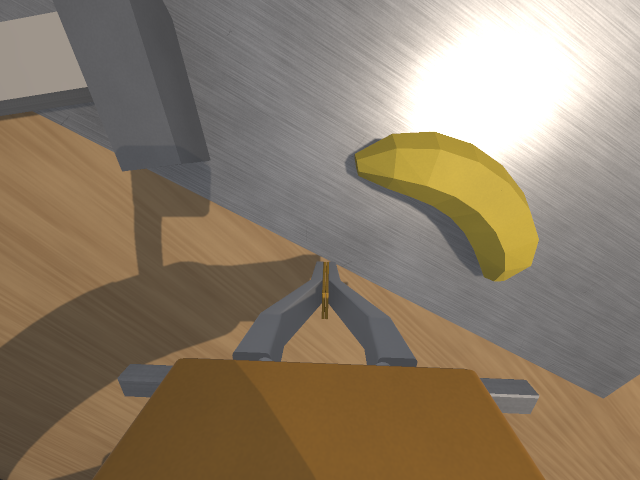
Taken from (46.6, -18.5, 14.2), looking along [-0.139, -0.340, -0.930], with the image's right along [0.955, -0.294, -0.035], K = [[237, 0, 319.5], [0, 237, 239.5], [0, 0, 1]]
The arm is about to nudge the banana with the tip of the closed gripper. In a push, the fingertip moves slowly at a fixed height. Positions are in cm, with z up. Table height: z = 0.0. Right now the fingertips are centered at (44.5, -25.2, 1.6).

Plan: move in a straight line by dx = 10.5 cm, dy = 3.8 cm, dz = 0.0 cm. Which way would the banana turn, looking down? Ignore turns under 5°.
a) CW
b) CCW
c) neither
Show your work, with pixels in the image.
The push goes from (325, 272) to (508, 155).
In the image, it goes mostly right.
The center of mass is at (465, 201).
The push's line passes above the center of mass.
Pushing right, above the center of mass, turns it clockwise.
Answer: a
